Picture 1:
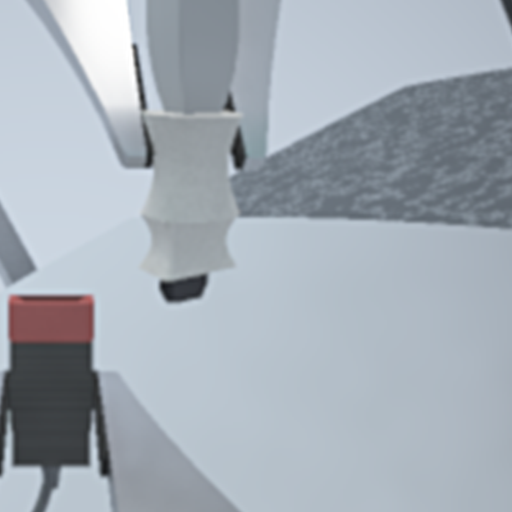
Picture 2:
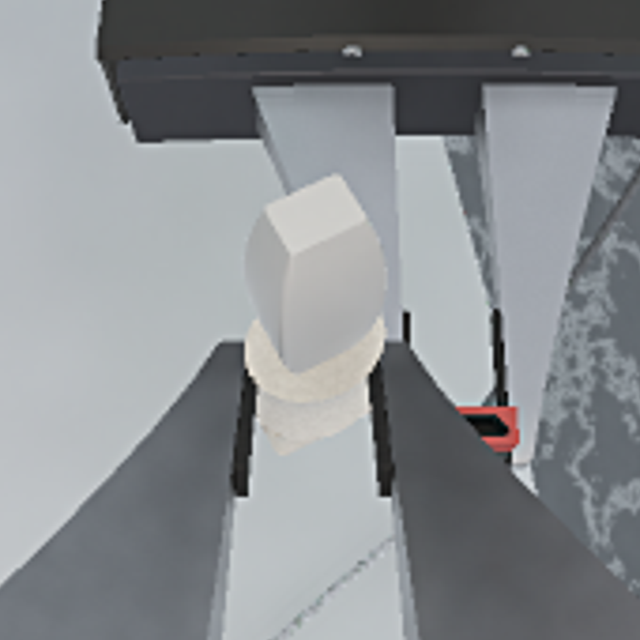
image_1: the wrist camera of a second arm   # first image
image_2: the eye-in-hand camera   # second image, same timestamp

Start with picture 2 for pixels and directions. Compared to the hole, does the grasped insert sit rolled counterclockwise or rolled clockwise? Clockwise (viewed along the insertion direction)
counterclockwise
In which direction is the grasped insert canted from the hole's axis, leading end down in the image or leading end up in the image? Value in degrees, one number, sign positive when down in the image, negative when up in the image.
5
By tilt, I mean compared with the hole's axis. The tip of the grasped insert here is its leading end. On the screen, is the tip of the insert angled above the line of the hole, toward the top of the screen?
No
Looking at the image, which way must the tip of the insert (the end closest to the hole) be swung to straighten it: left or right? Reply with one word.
right
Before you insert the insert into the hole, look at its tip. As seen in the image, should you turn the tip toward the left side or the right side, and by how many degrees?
The right side, 2 degrees
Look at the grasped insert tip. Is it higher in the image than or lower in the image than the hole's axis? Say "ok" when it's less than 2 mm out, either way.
ok
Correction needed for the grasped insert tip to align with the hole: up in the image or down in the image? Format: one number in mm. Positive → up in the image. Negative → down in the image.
-1.3
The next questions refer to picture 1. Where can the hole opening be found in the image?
(51, 298)
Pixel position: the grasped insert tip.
(186, 299)
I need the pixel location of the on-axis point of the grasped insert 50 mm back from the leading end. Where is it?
(193, 15)
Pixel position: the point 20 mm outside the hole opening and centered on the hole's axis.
(51, 187)
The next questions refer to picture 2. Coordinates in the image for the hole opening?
(470, 425)
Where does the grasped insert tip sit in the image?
(314, 419)
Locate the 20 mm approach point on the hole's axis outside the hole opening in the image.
(488, 395)
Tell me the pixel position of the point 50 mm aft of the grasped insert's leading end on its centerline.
(315, 285)
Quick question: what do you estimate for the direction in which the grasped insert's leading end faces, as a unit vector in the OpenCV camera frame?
[0.01, 0.37, 0.93]
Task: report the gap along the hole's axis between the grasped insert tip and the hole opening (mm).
0.4 mm
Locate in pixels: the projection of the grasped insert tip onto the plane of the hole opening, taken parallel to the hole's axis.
(314, 420)
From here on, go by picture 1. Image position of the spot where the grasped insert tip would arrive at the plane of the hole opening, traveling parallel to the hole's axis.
(186, 301)
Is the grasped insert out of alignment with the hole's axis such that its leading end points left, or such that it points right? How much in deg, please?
right, 1°
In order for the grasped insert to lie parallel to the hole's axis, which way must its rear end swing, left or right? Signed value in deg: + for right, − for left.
1
